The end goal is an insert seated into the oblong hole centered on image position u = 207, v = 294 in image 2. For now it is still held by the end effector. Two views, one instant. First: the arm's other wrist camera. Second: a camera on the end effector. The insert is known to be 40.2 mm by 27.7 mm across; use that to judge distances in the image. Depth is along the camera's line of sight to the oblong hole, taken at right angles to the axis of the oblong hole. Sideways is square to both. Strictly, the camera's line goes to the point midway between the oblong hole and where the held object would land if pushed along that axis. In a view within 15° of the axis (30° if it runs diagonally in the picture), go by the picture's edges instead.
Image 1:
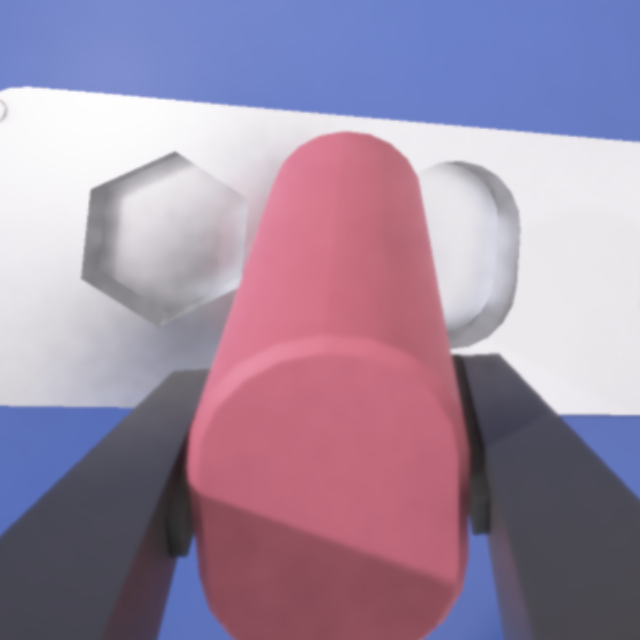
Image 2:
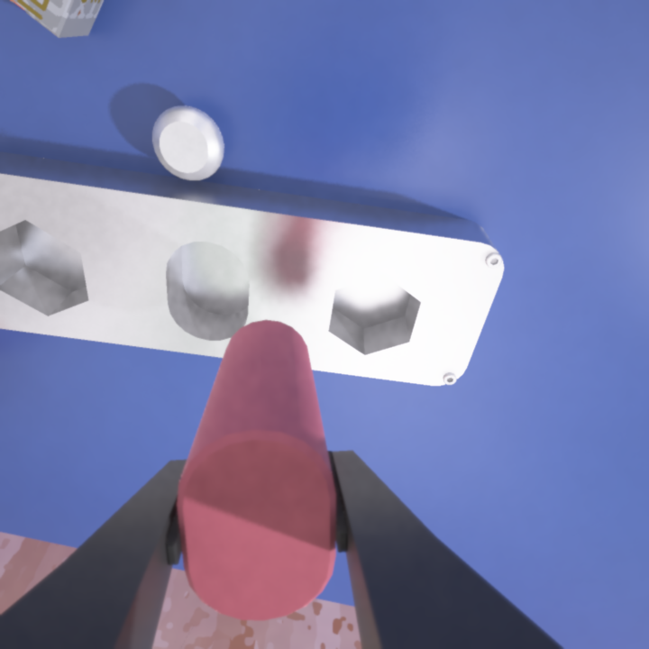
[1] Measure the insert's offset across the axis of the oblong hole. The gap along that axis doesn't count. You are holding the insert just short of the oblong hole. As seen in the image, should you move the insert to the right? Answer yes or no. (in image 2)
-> No

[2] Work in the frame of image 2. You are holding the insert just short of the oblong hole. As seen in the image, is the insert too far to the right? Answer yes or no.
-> Yes

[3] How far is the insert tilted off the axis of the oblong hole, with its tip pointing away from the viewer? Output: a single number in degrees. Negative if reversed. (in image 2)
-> 20

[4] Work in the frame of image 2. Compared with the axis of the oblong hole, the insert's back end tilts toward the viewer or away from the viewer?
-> toward

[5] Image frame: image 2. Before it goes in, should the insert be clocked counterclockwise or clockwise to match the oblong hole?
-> clockwise

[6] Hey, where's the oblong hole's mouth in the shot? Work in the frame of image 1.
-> [454, 254]

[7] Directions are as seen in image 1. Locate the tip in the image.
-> [348, 232]

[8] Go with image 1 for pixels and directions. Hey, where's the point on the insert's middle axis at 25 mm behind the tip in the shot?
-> [345, 293]

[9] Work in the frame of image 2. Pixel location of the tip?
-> [268, 377]

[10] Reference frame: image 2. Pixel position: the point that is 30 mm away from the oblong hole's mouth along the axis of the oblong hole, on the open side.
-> [185, 339]

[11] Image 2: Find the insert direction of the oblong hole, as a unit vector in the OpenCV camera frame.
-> [0.04, -0.55, 0.83]

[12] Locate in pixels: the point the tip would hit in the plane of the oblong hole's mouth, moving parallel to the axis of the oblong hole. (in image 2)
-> [281, 316]

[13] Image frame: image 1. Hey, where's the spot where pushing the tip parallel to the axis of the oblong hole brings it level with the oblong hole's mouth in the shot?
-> [332, 222]

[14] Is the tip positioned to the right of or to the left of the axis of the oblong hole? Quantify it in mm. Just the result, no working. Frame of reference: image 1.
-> 28.8 mm left

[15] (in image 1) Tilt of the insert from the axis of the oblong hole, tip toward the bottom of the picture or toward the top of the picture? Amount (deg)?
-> 19 degrees up

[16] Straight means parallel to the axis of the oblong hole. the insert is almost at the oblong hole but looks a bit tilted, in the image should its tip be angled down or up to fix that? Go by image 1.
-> its tip should be angled down.
